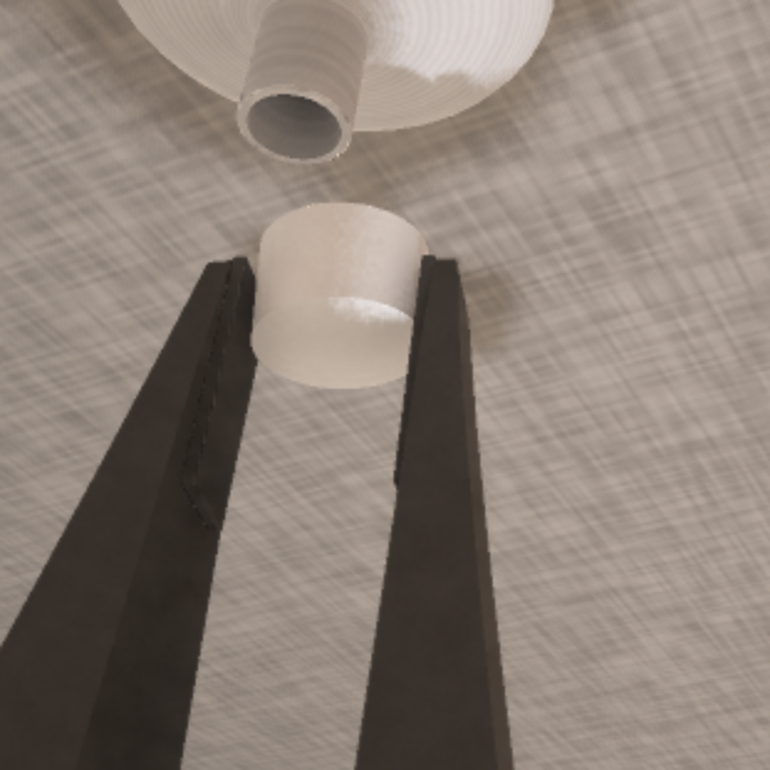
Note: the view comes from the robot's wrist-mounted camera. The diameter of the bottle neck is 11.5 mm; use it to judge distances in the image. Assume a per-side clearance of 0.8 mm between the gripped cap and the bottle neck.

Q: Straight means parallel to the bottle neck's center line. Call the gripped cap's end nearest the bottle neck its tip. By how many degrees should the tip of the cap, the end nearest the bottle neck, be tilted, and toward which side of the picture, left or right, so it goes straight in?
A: 5° to the right
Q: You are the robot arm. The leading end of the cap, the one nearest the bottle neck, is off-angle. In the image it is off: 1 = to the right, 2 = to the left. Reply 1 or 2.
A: 2
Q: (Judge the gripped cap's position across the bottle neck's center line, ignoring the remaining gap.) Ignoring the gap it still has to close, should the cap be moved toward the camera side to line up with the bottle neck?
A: Yes
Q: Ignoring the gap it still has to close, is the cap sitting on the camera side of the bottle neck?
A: No
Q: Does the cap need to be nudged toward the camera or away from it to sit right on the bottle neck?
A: Toward it
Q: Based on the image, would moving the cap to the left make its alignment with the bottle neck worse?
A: No
